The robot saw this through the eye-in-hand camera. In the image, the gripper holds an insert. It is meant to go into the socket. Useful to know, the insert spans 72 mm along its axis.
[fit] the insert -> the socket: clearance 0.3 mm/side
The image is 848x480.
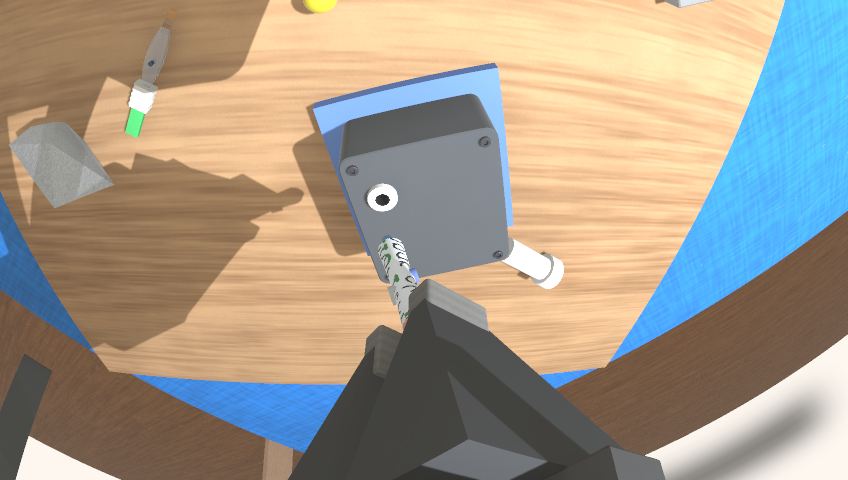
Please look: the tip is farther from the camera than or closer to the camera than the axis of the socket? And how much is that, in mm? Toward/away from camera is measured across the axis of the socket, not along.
Closer, 0.4 mm

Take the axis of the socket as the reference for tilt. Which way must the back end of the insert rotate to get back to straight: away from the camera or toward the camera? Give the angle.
Away from the camera, 12°

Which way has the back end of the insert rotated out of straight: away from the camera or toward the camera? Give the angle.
Toward the camera, 12°
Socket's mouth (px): [382, 200]
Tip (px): [387, 240]
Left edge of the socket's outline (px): [375, 200]
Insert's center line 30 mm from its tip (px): [405, 289]
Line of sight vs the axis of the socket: 36 deg
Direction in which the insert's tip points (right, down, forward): [-0.25, -0.48, 0.84]
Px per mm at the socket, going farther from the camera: 2.0
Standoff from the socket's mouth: 24.6 mm
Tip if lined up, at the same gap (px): [384, 241]
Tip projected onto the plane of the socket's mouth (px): [385, 199]
